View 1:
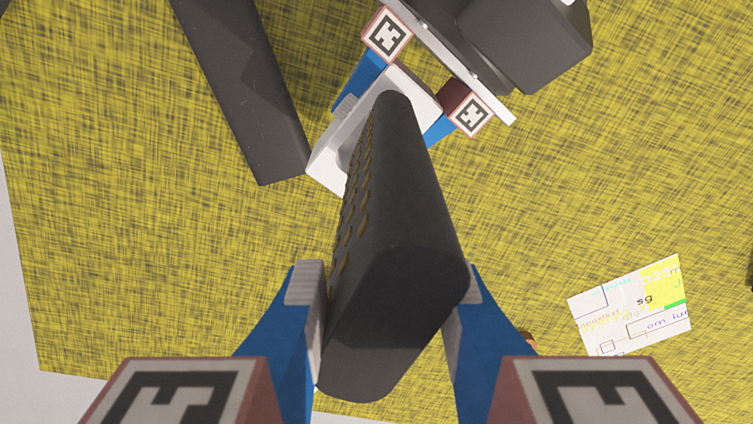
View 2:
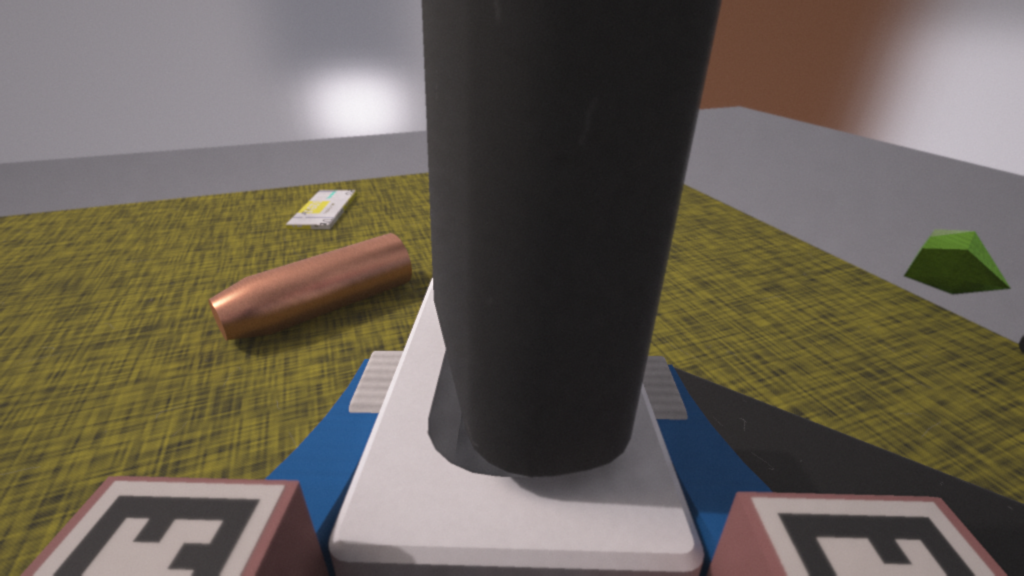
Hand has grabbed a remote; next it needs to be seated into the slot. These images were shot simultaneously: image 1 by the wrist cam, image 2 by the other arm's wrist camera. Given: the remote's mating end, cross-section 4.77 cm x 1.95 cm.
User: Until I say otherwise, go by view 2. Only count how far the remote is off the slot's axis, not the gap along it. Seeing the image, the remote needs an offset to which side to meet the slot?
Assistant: The right

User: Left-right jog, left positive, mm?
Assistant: -0.6 mm

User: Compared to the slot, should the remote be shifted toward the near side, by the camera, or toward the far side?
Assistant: Toward the far side, 4.7 mm.

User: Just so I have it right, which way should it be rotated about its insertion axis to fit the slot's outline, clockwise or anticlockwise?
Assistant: Clockwise

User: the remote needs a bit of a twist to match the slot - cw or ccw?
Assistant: cw

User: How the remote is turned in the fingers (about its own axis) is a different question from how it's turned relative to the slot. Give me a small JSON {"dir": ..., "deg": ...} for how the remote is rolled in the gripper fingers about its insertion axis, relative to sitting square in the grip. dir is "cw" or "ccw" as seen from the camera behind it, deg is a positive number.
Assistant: {"dir": "cw", "deg": 25}

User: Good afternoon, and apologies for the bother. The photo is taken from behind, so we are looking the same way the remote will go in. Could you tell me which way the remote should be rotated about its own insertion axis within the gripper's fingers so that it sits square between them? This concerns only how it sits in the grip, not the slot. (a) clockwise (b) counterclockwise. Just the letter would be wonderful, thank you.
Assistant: b

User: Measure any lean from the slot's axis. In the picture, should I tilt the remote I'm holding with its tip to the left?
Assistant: No

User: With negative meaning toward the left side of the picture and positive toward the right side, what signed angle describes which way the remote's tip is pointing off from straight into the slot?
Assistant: -2°
